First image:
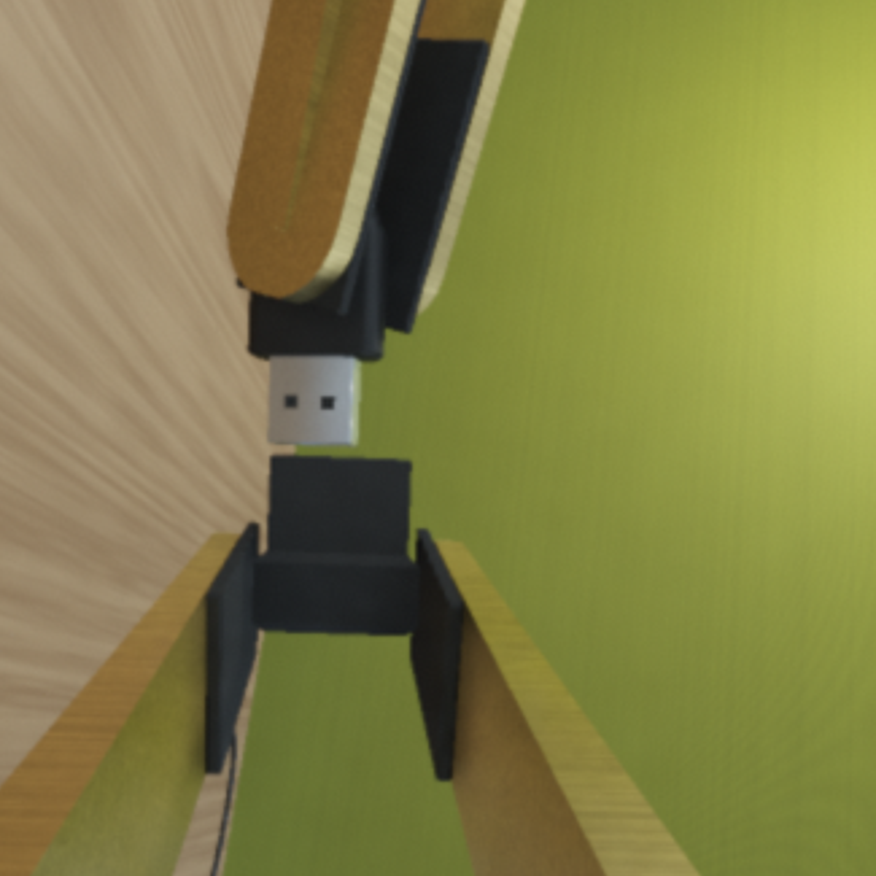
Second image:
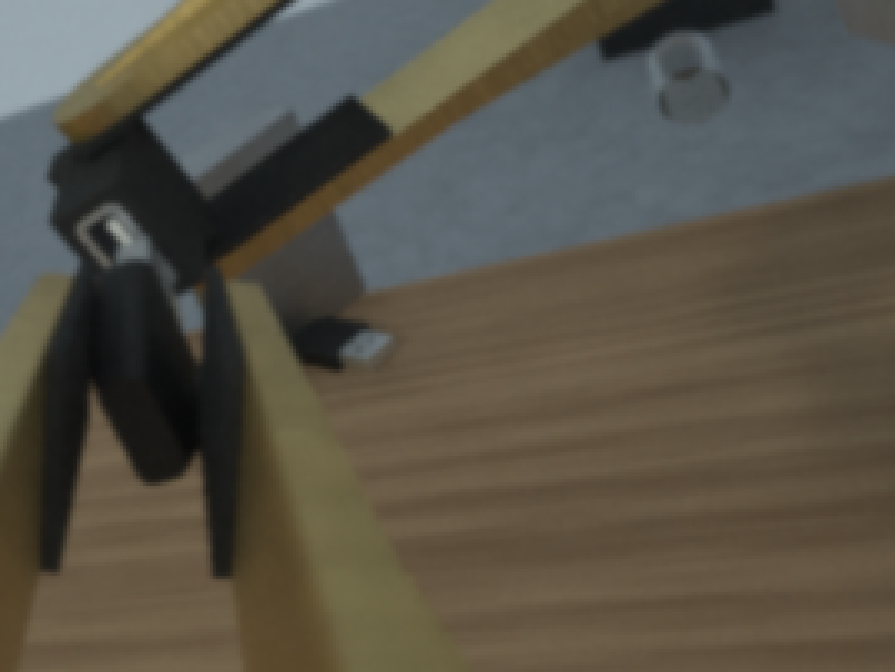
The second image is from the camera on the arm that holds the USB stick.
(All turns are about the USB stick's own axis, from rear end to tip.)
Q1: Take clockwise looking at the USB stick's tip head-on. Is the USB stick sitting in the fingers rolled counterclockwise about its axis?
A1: No
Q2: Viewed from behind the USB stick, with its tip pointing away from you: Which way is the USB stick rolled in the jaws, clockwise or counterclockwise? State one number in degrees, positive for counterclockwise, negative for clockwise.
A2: 25
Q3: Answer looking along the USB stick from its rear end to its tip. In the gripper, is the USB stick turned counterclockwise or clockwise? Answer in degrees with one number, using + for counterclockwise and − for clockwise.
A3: 25
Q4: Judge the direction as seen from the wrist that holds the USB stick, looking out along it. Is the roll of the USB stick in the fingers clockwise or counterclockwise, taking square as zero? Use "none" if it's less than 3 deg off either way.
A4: Counterclockwise
